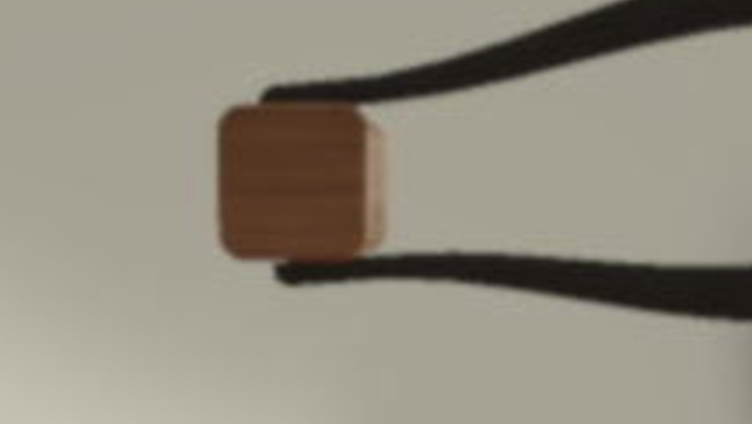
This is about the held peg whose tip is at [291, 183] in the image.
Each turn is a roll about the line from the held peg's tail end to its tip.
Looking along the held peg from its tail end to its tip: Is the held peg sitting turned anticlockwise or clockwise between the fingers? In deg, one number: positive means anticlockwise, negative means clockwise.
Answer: 4.6

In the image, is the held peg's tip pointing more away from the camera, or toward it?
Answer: toward

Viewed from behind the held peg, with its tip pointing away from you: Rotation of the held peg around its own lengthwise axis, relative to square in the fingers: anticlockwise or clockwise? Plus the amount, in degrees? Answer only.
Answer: anticlockwise, 4.6°

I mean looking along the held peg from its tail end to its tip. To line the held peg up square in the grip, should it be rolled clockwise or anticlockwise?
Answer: clockwise
